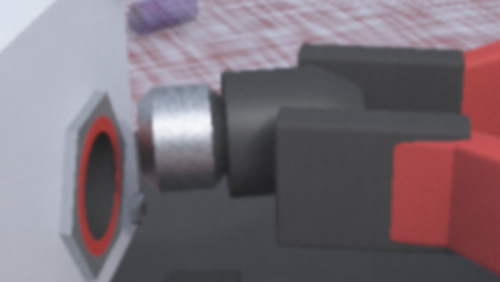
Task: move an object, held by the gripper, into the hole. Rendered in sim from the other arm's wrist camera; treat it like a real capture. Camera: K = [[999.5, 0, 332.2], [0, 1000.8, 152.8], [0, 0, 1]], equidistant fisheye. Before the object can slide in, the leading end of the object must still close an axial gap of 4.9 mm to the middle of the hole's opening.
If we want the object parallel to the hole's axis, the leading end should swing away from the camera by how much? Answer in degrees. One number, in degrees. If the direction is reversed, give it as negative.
13

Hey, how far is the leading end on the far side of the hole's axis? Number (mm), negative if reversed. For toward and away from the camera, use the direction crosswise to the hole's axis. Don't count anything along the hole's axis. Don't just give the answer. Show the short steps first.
Leading end at (139, 140), hole at (100, 185)
Gap along the axis ≈ 4.9 mm
Pushed straight in, it lands at (111, 139)
Its miss has a component of 8.0 px further from the camera
Scale that way ≈ 1.83 px/mm
Offset = 8.0 / 1.83 = 4.4 mm
So: 4.4

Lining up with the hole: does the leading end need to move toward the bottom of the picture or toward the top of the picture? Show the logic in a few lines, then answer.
Leading end at (139, 140), hole at (100, 185)
Gap along the axis ≈ 4.9 mm
Pushed straight in, it lands at (111, 139)
Its miss has a component of 46.7 px toward the top of the picture
Scale that way ≈ 6.24 px/mm
Offset = 46.7 / 6.24 = 7.5 mm
So: down

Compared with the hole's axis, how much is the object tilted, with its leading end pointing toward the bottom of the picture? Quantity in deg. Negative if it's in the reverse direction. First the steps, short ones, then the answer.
Leading end at (139, 140)
20 mm back along its center line: (262, 132)
If it were straight, that would be at (261, 146)
The difference has a component of 15.0 px toward the top of the picture
At about 6.23 px/mm, that's 15.0 / 6.23 = 2.4 mm
Its tail end leans asin(2.4 / 20) = 7° that way, so its leading end points toward the bottom of the picture
So: 7

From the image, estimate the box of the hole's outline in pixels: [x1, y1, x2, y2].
[83, 130, 116, 240]

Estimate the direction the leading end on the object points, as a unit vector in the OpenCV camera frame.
[-0.99, 0.07, -0.15]

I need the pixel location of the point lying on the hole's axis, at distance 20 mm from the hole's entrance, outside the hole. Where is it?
(224, 192)

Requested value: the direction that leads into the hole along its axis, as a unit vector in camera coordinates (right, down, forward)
[-1.00, -0.05, 0.07]
